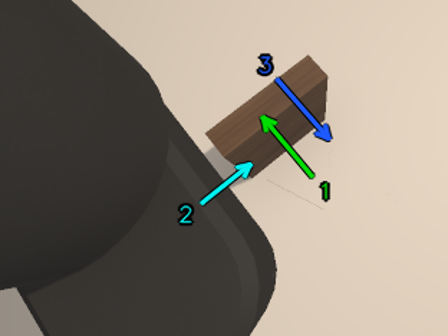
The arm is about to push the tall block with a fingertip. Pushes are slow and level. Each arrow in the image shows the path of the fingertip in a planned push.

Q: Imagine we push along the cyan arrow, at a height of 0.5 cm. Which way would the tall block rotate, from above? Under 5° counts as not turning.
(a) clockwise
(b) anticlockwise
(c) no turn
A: c
